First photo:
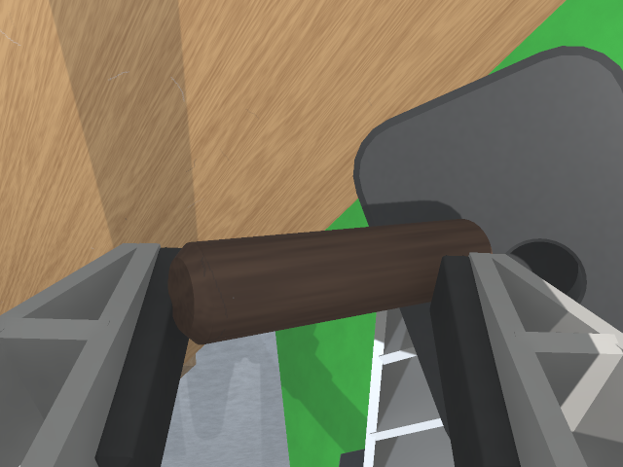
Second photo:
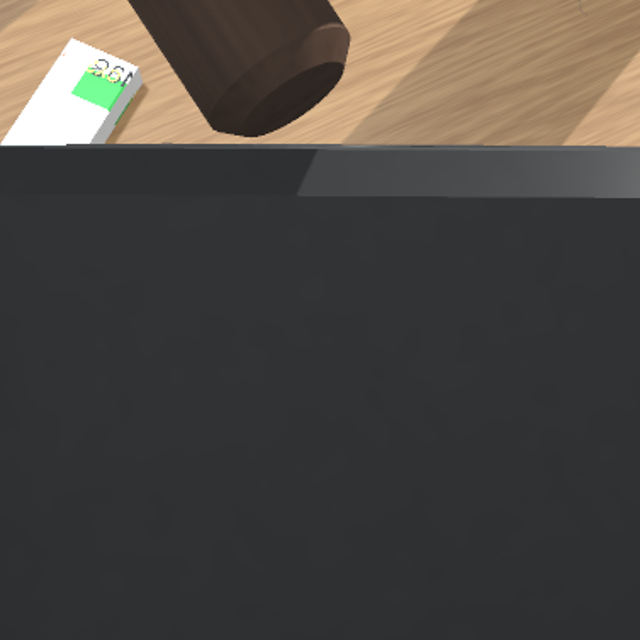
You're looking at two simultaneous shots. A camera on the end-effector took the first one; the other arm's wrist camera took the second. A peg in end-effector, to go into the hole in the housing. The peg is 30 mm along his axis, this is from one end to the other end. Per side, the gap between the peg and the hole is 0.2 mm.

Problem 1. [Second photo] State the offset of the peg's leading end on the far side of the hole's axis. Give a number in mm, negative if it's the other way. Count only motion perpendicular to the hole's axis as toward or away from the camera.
5
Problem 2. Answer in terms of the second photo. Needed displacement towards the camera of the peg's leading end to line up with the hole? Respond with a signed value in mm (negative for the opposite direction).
5
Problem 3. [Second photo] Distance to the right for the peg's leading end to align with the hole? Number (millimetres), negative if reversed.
5
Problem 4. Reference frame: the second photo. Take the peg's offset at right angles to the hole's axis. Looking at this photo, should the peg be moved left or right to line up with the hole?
It should be moved right.
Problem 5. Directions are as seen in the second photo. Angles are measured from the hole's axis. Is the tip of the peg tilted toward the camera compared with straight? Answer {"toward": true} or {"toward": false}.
{"toward": true}
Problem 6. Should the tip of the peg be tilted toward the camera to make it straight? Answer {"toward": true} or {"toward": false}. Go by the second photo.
{"toward": false}
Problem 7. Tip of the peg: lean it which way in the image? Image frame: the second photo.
Left
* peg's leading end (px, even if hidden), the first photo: (470, 255)
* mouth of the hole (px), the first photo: (539, 281)
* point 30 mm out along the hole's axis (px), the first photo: (535, 388)
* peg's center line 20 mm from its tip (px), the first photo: (300, 278)
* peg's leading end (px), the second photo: (293, 100)
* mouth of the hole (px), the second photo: (409, 146)
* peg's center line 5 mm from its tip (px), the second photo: (233, 9)
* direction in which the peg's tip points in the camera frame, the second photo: [0.55, 0.84, 0.00]
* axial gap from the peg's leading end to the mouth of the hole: 2 mm
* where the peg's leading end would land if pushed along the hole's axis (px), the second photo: (293, 145)
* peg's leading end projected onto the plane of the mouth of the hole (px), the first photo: (472, 252)
